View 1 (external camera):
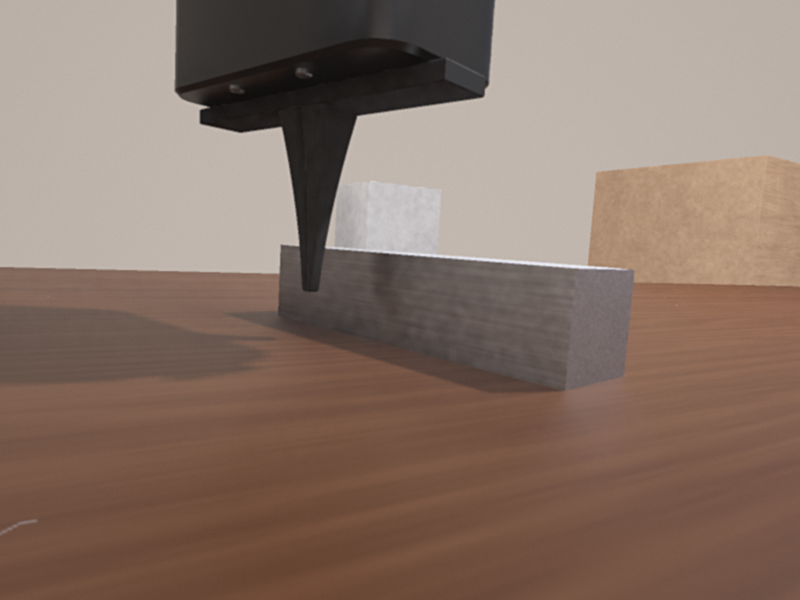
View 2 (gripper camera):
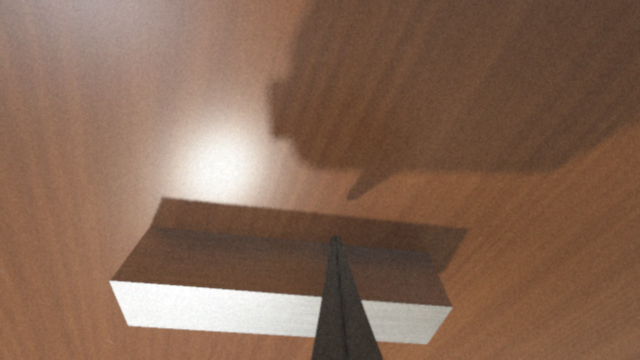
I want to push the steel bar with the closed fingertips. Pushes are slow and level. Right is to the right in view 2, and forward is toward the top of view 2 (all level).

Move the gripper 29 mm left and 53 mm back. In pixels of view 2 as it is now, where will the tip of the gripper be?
[277, 309]

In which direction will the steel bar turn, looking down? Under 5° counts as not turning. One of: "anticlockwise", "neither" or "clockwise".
clockwise

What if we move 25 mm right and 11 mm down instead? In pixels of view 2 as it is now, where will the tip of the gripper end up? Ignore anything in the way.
[386, 221]
